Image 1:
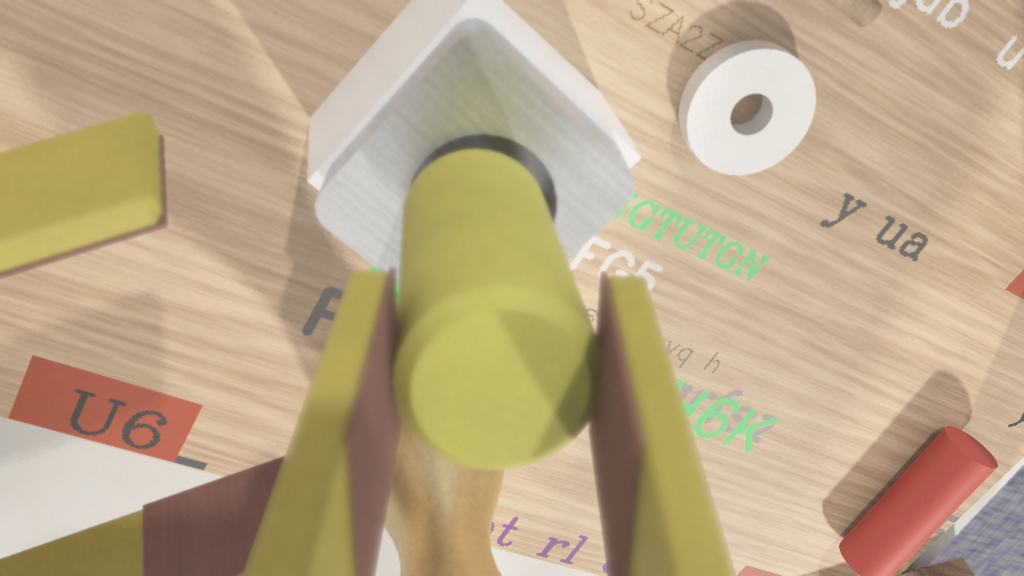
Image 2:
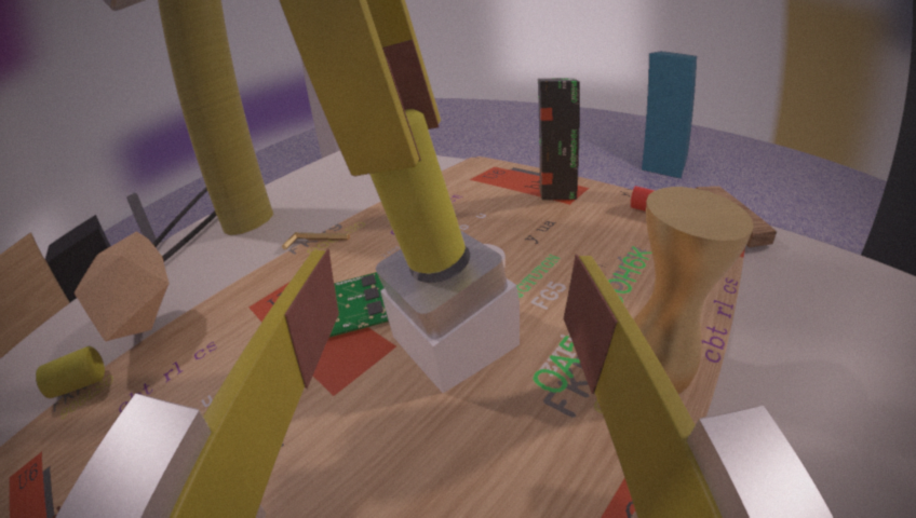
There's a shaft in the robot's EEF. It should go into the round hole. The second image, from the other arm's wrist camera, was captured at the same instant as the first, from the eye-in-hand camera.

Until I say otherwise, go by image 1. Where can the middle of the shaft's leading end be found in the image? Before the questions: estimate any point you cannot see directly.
[474, 215]
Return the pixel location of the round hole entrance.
[482, 206]
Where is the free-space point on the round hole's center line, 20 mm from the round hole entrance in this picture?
[484, 254]
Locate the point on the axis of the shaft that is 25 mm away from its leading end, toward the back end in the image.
[483, 273]
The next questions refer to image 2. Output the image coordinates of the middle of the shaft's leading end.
[437, 256]
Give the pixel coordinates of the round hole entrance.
[439, 260]
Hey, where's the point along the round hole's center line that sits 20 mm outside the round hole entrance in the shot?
[425, 221]
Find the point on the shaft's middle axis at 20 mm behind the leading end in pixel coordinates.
[421, 215]
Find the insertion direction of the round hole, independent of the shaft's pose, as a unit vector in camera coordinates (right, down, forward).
[0.23, 0.75, 0.62]
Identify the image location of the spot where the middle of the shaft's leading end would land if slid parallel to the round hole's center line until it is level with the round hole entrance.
[439, 263]
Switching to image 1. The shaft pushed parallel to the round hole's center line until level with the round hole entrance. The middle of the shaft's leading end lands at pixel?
[474, 208]
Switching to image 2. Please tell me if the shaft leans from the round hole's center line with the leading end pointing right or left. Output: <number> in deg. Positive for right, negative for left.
1
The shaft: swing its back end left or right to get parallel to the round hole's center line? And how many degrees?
1° right
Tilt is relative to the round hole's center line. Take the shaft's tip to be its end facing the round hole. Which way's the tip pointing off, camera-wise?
Toward the camera.
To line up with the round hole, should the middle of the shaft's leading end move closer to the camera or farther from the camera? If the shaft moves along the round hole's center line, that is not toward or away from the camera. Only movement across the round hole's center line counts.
farther
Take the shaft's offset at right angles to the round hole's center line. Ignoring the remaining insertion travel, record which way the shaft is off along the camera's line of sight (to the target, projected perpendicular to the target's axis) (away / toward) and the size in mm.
Toward, 1.4 mm
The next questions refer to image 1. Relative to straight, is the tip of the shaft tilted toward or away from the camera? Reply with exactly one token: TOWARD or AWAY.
AWAY
